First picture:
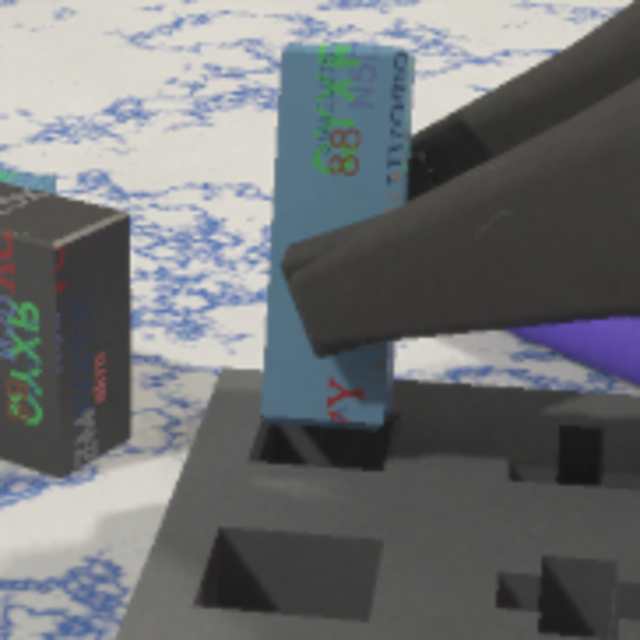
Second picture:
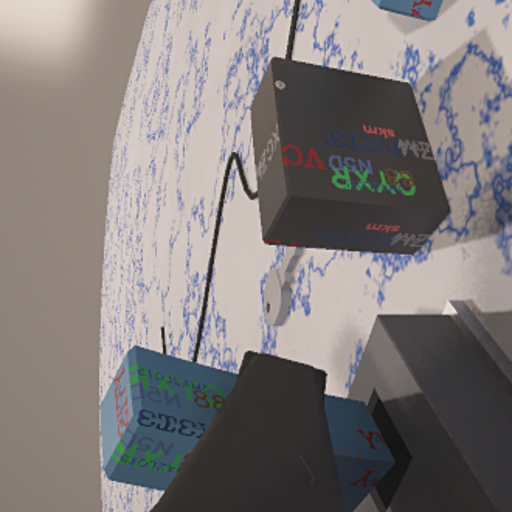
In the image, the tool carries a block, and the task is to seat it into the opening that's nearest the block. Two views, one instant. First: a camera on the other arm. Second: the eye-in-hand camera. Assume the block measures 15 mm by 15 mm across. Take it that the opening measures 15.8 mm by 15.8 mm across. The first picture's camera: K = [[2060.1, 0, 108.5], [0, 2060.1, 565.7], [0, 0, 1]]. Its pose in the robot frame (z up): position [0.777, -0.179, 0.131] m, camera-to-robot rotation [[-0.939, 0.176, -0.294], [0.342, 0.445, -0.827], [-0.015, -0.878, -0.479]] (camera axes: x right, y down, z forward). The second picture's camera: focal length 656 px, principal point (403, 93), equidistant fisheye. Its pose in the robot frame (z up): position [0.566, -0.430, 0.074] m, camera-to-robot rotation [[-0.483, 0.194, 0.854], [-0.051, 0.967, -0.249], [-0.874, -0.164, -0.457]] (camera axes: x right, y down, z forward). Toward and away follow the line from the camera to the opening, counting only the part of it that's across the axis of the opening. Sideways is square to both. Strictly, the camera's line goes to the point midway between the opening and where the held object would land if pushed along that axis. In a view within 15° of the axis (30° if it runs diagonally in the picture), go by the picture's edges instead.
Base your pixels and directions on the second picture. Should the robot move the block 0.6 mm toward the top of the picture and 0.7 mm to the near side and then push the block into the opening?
No. Tilt the block's back end 10 degrees toward the bottom of the picture and 13 degrees to the far side, pivoting on its tip. Then make that move, and guide it straight in.
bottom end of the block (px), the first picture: (327, 418)
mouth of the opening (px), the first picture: (326, 437)
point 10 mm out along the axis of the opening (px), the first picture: (329, 364)
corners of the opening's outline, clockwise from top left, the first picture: (273, 407), (394, 416), (383, 468), (256, 458)
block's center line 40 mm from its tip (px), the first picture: (347, 94)
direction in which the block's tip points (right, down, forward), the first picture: [-0.04, 0.97, 0.22]
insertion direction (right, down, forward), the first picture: [0.02, 0.88, 0.48]
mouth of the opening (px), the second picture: (378, 453)
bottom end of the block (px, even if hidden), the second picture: (361, 458)
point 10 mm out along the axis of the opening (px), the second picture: (326, 457)
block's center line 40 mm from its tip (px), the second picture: (149, 419)
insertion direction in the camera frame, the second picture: [0.87, 0.16, 0.46]
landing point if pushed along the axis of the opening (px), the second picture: (376, 457)
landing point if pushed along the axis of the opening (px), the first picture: (326, 440)
